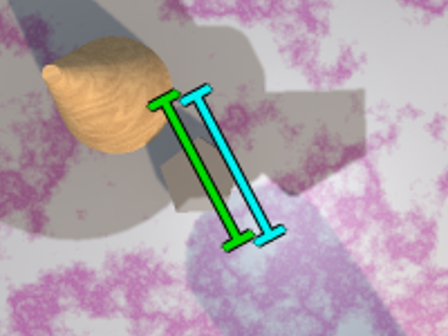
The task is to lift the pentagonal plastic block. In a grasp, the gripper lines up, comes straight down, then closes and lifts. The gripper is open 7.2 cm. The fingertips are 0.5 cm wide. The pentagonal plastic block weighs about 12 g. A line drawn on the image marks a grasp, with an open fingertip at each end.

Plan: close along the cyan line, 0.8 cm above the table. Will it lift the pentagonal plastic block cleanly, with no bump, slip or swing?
No.
